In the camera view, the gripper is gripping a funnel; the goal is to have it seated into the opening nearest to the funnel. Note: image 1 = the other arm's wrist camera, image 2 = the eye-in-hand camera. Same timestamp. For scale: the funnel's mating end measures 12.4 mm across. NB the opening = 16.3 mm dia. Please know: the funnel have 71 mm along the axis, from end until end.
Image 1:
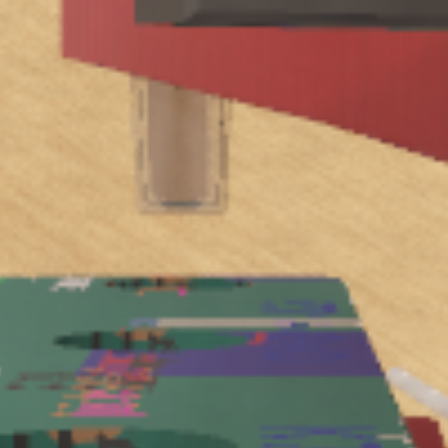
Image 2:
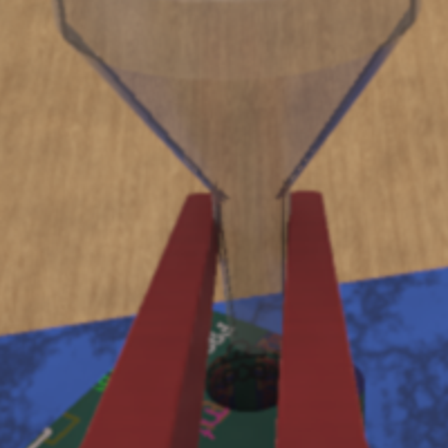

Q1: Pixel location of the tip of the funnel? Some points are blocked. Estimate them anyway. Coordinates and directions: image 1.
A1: (181, 211)

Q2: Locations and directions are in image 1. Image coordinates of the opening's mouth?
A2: (179, 283)

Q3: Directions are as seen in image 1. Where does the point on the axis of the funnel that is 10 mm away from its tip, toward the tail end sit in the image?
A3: (181, 119)

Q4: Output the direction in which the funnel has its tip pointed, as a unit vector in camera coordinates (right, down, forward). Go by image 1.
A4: [0.00, 0.99, 0.14]

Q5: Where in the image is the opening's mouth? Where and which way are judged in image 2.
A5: (251, 378)

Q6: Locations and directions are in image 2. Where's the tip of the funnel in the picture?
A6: (259, 334)

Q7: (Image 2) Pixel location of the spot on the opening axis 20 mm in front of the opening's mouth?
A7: (245, 284)

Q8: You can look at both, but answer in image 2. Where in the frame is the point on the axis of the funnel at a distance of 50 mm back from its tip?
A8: (243, 67)

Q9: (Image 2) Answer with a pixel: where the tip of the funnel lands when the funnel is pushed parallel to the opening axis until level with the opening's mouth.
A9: (261, 369)

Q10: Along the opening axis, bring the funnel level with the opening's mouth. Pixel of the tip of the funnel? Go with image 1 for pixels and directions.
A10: (182, 281)

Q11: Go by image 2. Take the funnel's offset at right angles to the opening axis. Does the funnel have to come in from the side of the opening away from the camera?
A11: Yes

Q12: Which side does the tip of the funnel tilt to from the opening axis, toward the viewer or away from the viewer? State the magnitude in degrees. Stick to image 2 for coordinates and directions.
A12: 0 degrees

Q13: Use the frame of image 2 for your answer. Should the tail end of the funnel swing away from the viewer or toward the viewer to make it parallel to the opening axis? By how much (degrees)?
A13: 0 degrees
